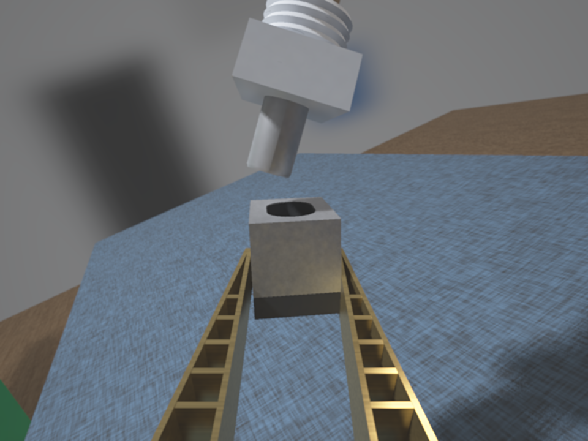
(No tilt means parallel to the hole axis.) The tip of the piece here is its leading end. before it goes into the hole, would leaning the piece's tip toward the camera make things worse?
yes
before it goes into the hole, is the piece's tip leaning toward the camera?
yes
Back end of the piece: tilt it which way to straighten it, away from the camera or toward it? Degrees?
Toward the camera, 4°
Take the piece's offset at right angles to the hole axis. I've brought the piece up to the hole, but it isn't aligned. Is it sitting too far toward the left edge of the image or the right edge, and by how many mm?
The left edge, 8.1 mm
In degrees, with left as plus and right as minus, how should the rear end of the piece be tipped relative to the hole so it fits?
+18°
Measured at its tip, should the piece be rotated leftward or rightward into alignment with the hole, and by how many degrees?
Rightward, 18°
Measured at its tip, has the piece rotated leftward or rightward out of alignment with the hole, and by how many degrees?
Leftward, 18°
